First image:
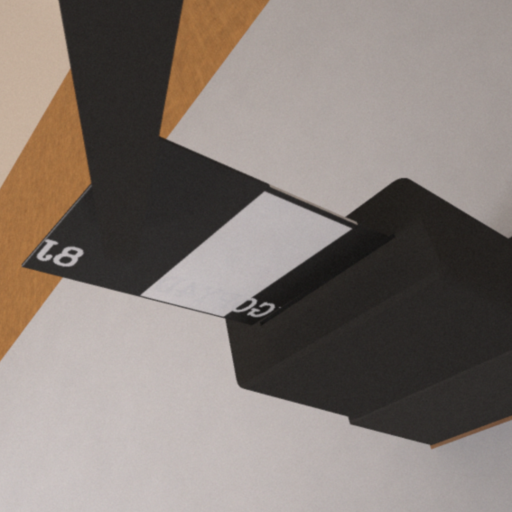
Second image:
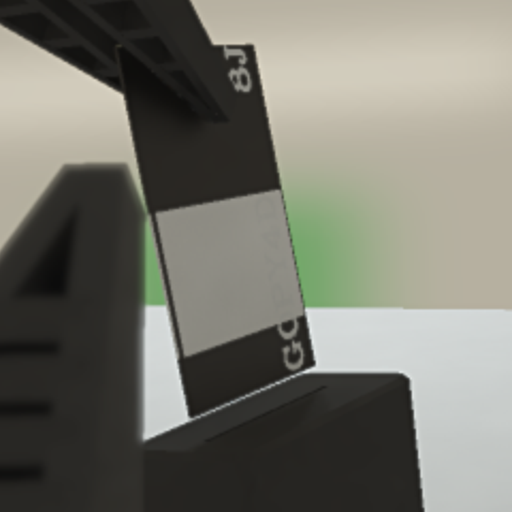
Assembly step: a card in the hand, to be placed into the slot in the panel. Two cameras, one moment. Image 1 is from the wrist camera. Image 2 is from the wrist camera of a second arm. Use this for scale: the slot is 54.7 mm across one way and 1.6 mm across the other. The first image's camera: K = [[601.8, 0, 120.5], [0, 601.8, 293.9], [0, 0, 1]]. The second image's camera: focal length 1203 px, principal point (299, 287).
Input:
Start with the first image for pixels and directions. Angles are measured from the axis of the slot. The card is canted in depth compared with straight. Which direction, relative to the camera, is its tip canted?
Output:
Away from the camera

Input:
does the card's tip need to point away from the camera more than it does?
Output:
no

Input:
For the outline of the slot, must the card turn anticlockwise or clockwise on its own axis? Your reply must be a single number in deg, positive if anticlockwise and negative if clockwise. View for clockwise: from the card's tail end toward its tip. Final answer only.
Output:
1.0

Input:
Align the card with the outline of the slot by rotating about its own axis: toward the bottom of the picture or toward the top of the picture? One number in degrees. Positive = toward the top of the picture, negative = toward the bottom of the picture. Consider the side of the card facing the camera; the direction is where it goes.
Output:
1.0

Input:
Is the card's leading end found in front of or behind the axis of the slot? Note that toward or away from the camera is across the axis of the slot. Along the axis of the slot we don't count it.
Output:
in front

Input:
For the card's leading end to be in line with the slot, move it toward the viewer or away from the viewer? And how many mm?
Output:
away, 2.8 mm

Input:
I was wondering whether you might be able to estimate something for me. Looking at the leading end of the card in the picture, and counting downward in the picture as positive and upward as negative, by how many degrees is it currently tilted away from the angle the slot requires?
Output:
-2.8°

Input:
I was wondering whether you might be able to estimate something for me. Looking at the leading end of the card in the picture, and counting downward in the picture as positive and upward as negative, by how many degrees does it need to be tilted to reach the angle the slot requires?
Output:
+2.8°
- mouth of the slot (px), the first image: (321, 283)
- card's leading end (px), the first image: (313, 285)
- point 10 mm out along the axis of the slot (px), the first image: (299, 274)
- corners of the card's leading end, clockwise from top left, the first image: (254, 321), (383, 238), (384, 241), (255, 323)
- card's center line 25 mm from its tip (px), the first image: (256, 266)
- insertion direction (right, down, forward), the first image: [0.83, 0.27, 0.48]
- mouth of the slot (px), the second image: (271, 411)
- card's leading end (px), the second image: (257, 390)
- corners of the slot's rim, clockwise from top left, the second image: (205, 440), (323, 386), (328, 386), (211, 440)
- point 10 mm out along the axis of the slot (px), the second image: (266, 371)
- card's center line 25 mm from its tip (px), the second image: (237, 291)
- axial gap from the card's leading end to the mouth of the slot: 5.4 mm
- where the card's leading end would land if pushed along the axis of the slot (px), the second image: (259, 412)
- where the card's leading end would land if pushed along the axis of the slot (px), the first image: (325, 289)
